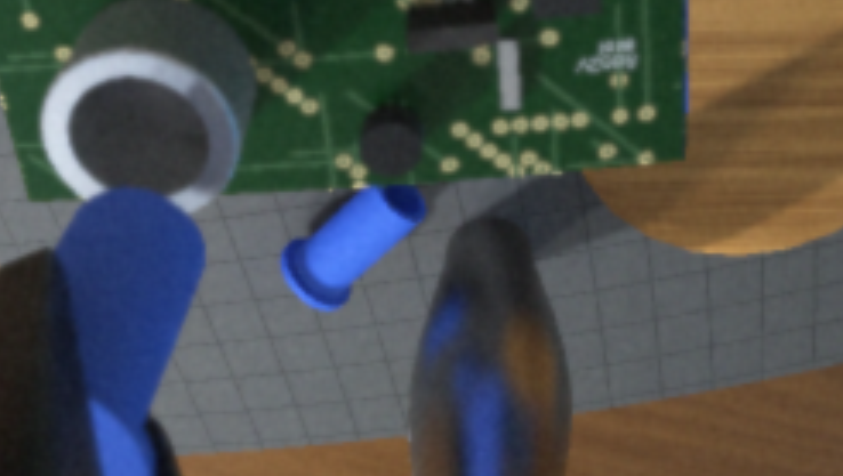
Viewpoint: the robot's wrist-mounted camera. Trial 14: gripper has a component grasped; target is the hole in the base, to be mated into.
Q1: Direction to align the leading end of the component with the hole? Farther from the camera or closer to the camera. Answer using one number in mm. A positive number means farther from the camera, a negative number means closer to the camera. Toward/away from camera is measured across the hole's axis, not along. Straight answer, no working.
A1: -9.4

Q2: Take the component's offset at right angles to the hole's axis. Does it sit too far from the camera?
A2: Yes.

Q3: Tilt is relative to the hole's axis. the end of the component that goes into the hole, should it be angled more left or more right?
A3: left

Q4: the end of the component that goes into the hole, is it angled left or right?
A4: right

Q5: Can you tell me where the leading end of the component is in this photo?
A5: (136, 247)

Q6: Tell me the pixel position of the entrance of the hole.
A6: (137, 139)

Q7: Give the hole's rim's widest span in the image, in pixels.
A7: 146 px

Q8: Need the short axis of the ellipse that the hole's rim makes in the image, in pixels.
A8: 119 px

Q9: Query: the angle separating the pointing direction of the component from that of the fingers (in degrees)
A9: 18 degrees

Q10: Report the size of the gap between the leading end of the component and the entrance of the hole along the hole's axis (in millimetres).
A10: 5.5 mm

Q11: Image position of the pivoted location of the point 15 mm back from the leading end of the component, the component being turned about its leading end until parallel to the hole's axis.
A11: (102, 338)

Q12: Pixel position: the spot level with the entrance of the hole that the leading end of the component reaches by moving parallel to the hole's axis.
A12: (147, 218)
